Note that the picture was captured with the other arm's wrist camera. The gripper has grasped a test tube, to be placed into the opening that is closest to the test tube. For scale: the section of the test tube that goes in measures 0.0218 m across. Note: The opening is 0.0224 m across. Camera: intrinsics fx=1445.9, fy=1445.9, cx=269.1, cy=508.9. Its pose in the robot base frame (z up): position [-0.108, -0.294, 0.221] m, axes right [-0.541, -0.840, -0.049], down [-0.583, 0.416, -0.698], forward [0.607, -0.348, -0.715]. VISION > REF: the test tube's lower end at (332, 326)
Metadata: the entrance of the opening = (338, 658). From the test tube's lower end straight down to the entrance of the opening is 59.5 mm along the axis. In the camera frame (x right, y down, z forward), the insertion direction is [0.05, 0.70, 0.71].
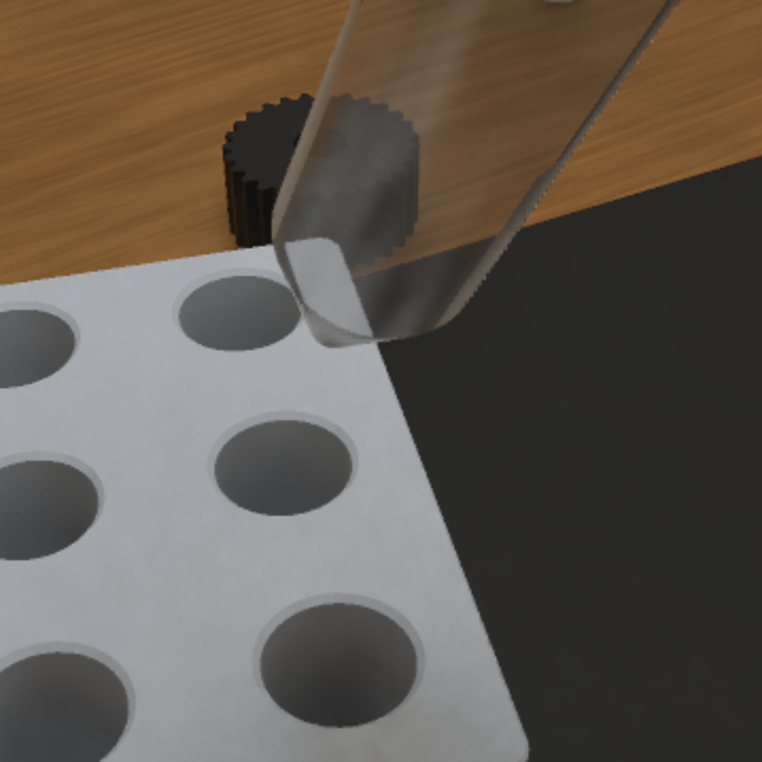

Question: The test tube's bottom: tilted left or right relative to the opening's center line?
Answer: Left
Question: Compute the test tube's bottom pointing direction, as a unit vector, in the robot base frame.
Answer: [0.48, -0.02, -0.88]
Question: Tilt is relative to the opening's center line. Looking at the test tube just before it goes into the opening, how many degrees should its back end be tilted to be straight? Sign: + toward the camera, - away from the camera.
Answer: -25°
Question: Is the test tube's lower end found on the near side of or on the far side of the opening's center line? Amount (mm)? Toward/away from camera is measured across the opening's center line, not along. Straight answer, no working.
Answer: 0 mm
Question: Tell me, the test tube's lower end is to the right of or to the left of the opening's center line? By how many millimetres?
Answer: 0 mm
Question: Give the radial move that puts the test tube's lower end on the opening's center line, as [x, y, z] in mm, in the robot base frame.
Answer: [0.1, 0.2, 0.0]
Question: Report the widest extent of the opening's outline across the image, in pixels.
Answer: 158 px
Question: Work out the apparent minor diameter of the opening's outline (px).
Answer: 124 px
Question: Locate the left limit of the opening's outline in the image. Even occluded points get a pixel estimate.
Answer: (259, 659)
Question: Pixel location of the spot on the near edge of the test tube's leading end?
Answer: (330, 348)
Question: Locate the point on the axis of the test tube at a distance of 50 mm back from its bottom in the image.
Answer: (478, 51)
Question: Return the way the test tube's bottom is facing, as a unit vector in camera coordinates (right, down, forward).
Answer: [-0.19, 0.32, 0.93]
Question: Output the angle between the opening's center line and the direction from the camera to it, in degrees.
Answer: 38 degrees
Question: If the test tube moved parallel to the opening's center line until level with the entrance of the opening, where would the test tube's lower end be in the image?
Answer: (340, 657)
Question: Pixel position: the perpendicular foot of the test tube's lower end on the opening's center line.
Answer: (330, 326)
